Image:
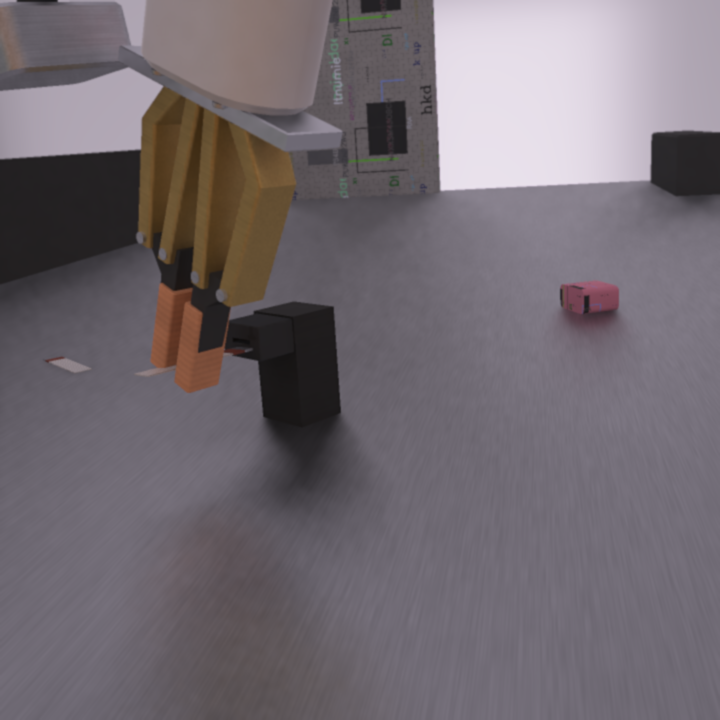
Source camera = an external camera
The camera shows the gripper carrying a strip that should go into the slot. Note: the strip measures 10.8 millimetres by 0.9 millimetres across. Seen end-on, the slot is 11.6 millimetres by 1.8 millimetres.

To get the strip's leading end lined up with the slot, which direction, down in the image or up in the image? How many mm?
3.4 mm up
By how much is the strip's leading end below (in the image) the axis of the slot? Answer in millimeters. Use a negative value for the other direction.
3.4
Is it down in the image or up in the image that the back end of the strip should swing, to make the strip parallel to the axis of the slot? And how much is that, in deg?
1° down
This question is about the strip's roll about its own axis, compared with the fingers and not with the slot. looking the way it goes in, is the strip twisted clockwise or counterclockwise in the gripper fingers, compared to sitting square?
counterclockwise
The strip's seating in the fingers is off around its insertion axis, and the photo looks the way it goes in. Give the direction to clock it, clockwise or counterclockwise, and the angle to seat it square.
clockwise, 27°
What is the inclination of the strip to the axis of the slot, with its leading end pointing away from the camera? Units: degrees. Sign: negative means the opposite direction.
-2
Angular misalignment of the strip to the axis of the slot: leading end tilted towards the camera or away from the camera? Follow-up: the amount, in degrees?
2° towards
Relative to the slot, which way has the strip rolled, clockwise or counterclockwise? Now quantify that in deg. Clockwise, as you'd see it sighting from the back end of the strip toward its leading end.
5° counterclockwise
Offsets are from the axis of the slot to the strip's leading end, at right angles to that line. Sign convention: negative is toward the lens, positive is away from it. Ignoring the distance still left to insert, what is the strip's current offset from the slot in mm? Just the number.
-2.6
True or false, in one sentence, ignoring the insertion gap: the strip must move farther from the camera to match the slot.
True, it must move farther from the camera.
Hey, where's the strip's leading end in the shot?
(245, 348)
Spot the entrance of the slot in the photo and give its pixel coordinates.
(240, 341)
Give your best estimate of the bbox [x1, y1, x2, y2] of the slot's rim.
[232, 337, 249, 344]
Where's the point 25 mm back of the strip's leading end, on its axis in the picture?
(195, 361)
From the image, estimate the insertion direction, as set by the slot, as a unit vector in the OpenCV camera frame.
[0.69, -0.22, 0.69]
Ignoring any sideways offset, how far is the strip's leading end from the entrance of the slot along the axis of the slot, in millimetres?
0.8 mm
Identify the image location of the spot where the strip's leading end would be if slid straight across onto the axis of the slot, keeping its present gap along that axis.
(239, 341)
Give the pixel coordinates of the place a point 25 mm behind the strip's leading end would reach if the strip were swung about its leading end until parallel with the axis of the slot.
(196, 361)
